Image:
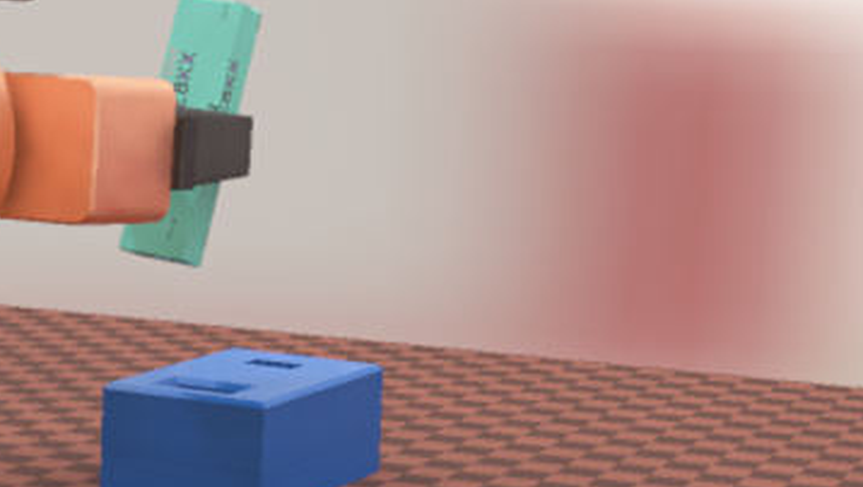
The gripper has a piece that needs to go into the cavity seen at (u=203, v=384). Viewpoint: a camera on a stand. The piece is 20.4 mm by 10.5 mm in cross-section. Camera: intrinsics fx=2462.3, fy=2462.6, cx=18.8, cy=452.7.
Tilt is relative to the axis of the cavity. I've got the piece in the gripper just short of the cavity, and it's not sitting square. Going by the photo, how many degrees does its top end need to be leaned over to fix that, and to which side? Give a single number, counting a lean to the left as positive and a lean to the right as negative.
12°
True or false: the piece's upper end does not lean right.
false
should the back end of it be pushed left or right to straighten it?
left
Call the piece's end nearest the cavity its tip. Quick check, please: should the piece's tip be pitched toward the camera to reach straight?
No
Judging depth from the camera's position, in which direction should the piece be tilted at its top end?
Toward the camera's position
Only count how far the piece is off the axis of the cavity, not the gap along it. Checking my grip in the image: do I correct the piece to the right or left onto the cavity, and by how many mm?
Right, 13.0 mm
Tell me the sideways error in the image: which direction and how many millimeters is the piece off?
Left, 13.0 mm
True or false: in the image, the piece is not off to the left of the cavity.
False
